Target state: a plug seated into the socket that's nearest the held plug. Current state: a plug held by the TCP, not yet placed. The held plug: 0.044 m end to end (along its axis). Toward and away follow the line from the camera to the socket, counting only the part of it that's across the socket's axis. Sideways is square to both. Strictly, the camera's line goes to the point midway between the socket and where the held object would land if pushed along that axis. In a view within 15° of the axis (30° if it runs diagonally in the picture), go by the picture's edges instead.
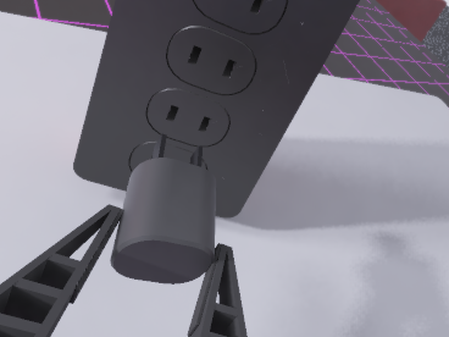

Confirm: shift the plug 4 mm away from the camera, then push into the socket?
No. Tilt the plug's rear end 9° left, pivoting on its leading end. Twist it 9° counterclockwise, as seen from its rear end. Then make that move, and guide it straight in.

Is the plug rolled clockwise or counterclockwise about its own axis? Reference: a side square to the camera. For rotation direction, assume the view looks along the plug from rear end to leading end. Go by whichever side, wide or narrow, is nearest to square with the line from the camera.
clockwise

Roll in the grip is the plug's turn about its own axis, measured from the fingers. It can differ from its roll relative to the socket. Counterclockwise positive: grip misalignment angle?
-6°

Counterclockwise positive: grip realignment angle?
+6°

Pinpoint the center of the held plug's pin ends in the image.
(179, 145)

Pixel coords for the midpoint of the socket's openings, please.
(188, 119)

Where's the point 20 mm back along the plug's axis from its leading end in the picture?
(173, 191)

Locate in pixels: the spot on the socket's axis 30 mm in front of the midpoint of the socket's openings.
(167, 173)

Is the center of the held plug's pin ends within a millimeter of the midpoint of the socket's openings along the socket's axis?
no

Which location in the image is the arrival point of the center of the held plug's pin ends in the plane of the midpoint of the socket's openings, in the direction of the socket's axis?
(192, 111)

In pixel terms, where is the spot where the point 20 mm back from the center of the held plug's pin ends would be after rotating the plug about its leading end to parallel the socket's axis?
(162, 188)
